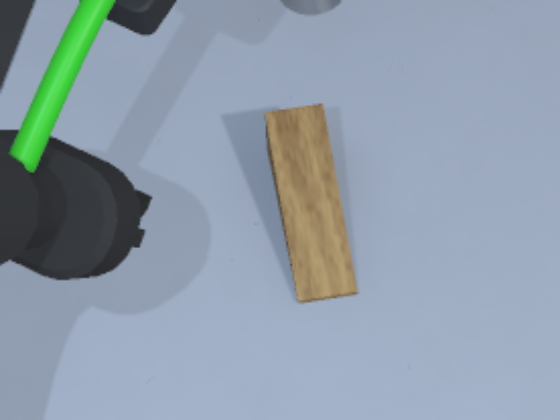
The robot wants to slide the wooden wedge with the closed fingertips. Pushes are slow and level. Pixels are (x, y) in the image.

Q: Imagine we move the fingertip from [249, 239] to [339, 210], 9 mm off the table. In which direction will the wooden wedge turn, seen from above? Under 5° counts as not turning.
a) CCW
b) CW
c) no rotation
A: a
